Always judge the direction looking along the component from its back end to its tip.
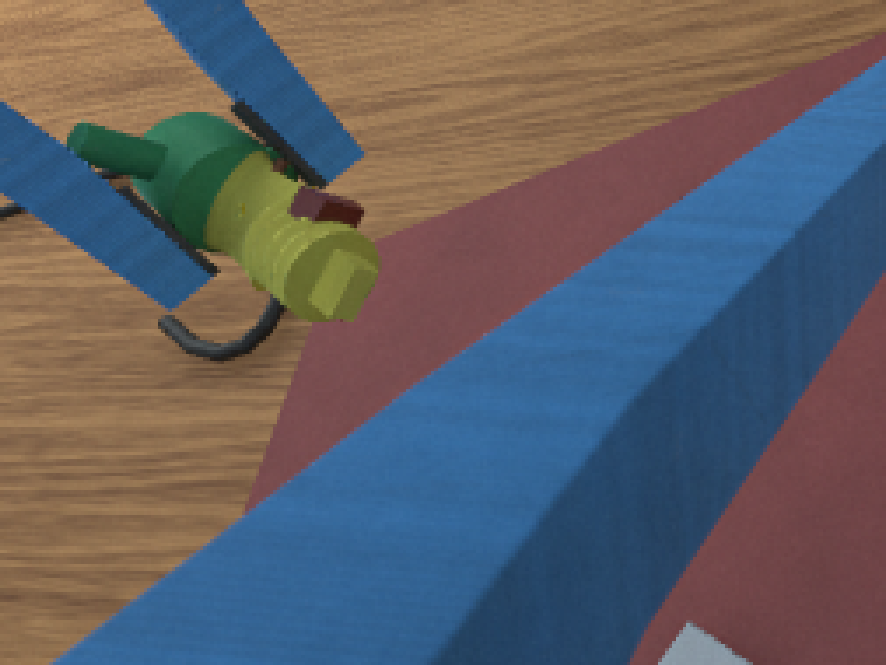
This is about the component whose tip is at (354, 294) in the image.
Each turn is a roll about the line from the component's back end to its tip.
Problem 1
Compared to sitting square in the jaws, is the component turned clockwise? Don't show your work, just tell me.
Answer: yes
